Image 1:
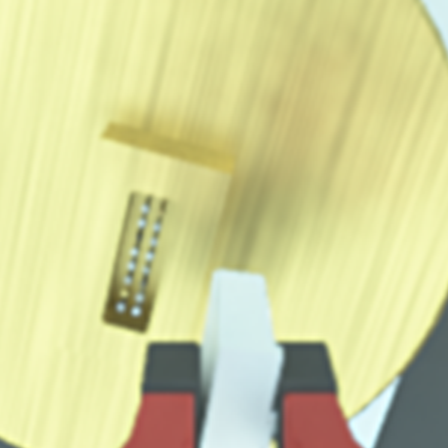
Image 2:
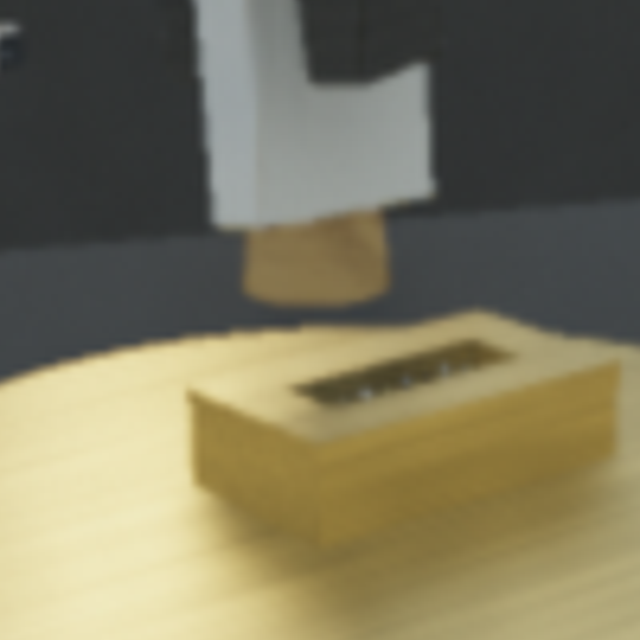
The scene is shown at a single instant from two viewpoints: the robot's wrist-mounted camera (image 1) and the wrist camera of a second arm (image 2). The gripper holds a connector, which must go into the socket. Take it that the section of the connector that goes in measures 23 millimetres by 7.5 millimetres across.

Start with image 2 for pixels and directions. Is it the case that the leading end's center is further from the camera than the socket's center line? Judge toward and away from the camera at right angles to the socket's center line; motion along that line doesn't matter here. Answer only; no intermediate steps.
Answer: yes
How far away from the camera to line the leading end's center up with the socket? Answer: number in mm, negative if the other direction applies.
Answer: -14.7
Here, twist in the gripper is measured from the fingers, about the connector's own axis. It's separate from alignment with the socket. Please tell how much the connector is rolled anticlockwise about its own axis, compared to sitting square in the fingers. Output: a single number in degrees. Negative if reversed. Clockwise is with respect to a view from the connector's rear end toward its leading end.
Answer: -9.3
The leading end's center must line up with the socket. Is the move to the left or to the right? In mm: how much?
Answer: 7.6 mm right
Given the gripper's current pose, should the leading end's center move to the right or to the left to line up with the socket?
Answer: right
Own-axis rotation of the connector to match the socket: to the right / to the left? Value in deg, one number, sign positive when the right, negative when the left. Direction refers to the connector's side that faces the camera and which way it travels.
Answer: -5.2
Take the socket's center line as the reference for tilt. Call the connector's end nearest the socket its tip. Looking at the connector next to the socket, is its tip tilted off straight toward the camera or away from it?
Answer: Its tip is tilted off toward the camera.
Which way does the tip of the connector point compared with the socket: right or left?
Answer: Right
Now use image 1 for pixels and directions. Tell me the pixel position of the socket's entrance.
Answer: (139, 264)
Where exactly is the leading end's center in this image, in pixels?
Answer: (226, 340)
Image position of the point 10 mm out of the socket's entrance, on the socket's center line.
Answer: (129, 288)
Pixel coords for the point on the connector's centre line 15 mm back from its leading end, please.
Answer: (231, 392)
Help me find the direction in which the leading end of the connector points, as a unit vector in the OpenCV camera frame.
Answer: [-0.03, -0.51, 0.86]
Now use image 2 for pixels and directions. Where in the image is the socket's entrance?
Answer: (405, 372)
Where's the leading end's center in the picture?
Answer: (325, 210)
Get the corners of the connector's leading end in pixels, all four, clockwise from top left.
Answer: (212, 225), (383, 193), (434, 195), (262, 229)
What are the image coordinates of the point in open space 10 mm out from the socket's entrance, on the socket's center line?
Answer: (404, 269)
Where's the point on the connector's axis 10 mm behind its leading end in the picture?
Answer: (318, 107)
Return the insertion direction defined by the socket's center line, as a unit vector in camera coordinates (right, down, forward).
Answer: [0.03, 0.89, 0.45]
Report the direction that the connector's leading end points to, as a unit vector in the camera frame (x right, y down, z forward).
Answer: [0.08, 0.94, 0.34]
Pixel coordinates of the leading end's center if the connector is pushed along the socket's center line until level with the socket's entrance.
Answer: (327, 328)
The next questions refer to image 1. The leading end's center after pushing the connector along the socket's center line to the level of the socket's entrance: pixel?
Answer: (232, 308)
